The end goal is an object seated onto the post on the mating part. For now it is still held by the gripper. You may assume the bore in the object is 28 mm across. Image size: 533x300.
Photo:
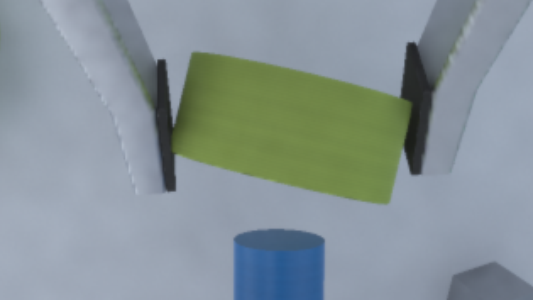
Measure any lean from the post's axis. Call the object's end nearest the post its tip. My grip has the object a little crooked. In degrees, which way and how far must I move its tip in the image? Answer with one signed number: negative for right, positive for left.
-13°
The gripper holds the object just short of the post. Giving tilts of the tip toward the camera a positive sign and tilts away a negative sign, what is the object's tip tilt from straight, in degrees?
+7°
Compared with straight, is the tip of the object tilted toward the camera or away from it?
The tip is tilted 7° toward the camera.
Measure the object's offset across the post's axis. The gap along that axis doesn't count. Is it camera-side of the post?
No.
